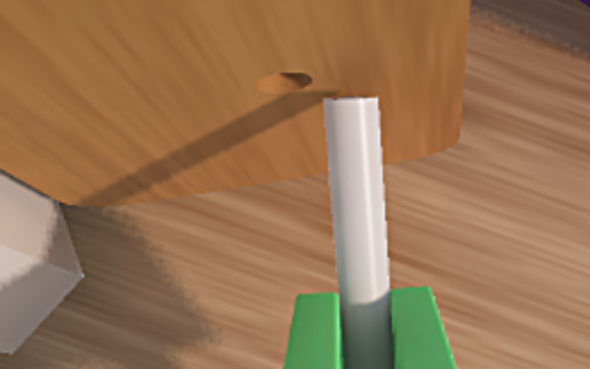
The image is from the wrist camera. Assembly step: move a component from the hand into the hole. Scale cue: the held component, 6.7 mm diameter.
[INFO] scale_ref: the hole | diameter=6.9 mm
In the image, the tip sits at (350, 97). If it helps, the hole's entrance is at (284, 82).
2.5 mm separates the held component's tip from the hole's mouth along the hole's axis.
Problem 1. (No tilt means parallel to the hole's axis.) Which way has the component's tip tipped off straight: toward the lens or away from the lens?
Toward the lens, by 21°.
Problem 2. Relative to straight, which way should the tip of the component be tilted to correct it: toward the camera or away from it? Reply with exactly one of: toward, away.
away
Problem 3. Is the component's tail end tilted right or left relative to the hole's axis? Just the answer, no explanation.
left
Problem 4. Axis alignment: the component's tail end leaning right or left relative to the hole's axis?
left
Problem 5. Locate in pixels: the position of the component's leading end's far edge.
(350, 96)
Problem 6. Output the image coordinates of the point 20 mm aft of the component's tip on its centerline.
(361, 258)
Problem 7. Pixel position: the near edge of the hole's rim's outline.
(281, 73)
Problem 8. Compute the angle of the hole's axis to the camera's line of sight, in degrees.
71
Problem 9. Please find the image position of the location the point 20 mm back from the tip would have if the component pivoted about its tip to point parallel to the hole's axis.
(378, 257)
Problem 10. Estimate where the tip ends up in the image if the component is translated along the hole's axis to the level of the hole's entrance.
(347, 78)
